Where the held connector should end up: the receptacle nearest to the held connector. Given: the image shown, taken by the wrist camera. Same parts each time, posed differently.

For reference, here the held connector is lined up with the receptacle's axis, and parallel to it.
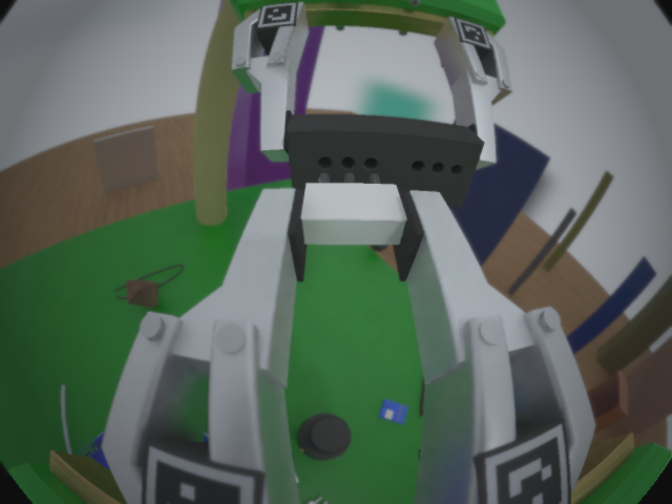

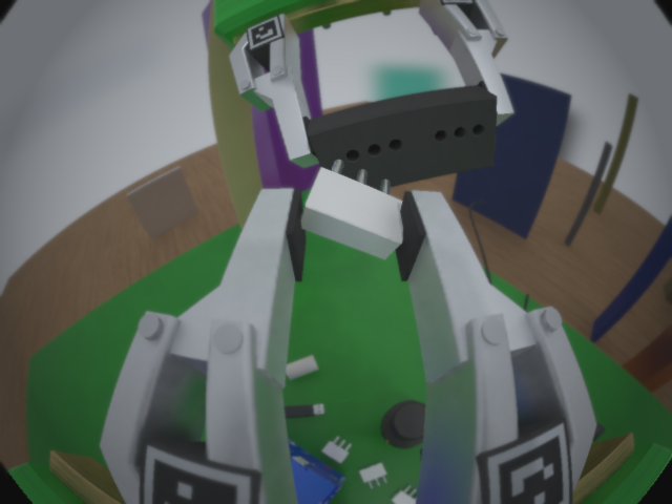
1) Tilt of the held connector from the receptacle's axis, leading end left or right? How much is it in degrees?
15° right

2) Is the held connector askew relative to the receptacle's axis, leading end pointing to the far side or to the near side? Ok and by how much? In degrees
1° to the near side

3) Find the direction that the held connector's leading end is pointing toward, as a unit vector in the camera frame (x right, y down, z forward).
[0.21, -0.79, 0.57]

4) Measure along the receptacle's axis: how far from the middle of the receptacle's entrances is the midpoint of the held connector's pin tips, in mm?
14 mm
